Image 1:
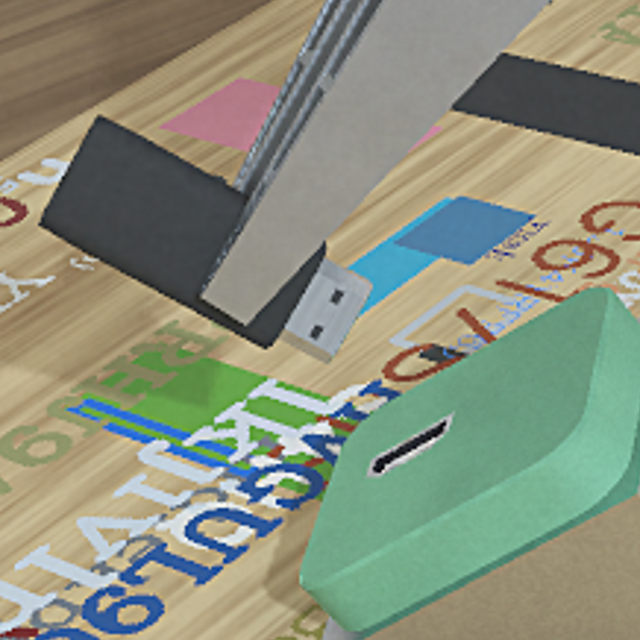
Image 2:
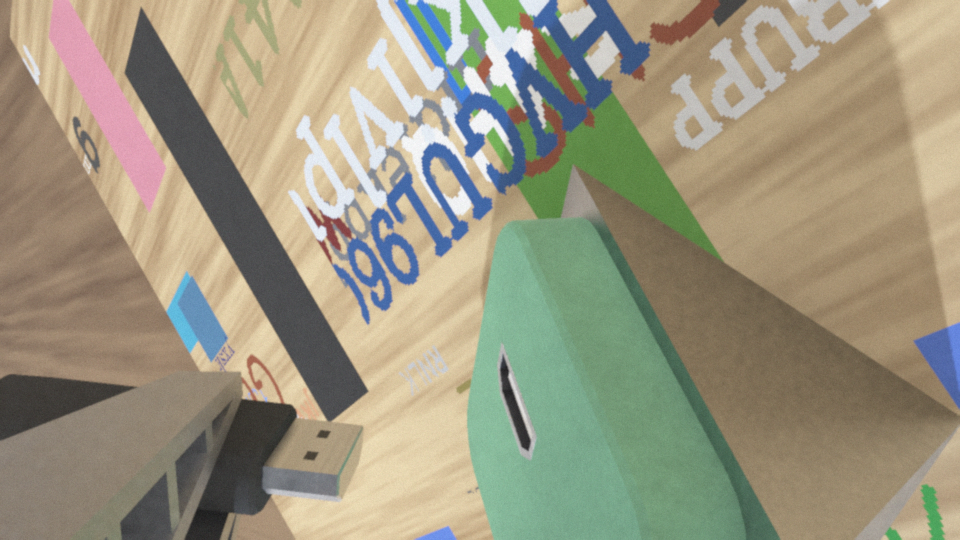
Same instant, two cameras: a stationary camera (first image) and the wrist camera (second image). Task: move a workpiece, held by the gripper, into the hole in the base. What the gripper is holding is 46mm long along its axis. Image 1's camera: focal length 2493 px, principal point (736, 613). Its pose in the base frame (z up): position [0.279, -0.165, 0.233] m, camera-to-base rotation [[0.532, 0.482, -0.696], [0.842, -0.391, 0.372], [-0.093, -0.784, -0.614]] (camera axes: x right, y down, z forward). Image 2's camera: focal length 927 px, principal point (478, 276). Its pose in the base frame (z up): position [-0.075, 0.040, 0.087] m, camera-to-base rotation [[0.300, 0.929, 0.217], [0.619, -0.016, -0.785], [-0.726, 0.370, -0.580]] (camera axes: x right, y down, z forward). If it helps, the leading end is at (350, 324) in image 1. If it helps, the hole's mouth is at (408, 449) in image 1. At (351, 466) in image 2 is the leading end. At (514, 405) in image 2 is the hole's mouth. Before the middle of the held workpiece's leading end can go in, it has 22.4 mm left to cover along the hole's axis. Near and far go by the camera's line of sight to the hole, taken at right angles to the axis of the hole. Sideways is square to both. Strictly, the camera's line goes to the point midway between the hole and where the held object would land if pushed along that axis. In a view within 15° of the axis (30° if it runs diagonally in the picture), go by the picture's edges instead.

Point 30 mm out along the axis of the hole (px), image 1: (282, 309)
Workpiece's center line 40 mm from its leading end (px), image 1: (108, 191)
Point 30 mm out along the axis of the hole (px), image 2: (282, 428)
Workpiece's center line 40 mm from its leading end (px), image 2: (29, 428)
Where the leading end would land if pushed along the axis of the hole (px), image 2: (529, 445)
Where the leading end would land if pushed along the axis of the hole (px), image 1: (442, 429)
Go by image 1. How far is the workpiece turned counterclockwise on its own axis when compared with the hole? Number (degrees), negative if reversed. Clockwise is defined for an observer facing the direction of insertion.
26
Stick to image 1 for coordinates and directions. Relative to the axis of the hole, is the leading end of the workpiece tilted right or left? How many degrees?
Right, 20 deg
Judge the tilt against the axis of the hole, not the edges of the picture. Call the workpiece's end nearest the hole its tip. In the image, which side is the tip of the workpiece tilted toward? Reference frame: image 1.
Right
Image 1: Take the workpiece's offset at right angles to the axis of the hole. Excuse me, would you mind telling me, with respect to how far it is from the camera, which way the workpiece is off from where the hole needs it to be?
Too near the camera
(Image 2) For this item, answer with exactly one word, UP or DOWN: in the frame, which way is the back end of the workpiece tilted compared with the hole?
UP
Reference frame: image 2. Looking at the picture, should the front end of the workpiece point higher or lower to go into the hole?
higher
